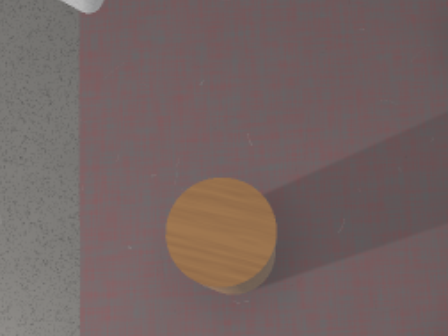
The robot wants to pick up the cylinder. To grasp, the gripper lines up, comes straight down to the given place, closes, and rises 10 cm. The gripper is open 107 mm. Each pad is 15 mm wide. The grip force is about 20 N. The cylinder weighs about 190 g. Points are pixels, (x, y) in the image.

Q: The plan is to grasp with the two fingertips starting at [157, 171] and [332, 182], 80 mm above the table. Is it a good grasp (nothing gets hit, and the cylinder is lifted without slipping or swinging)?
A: No
